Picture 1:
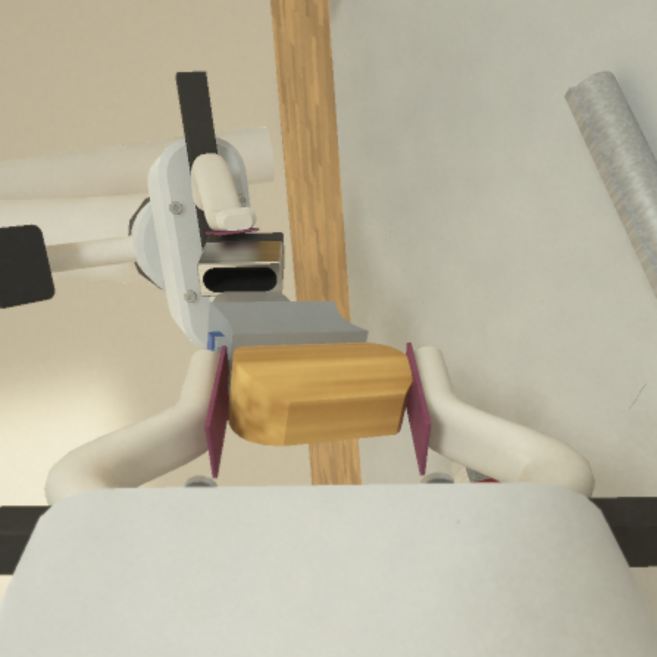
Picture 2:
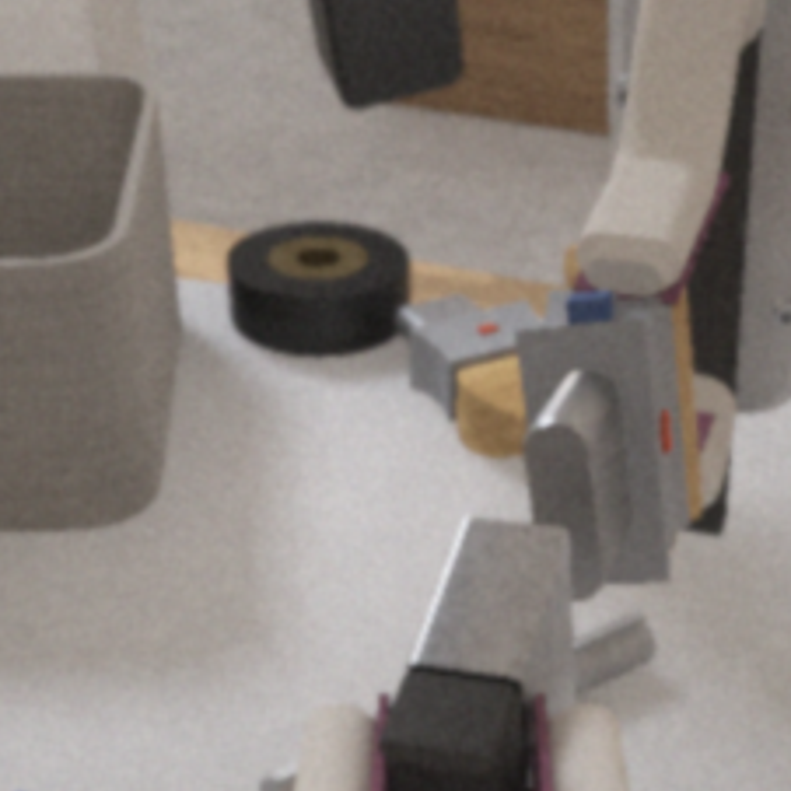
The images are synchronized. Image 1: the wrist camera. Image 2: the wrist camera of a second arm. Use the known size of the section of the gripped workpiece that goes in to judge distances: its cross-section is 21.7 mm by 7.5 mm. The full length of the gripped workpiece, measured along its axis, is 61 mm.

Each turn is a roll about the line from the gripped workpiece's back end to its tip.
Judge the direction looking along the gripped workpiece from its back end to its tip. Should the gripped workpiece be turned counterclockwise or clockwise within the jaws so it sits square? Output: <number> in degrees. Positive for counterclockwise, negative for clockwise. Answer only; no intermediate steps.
+10
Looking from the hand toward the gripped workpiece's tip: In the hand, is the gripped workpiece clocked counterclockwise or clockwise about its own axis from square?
clockwise
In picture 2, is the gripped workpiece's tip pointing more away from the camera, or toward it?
toward
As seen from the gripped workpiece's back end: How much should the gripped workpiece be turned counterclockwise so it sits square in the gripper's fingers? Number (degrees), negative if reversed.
+10
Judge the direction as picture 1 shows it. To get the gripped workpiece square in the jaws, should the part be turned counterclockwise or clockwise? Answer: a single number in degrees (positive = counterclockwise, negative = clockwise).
+10
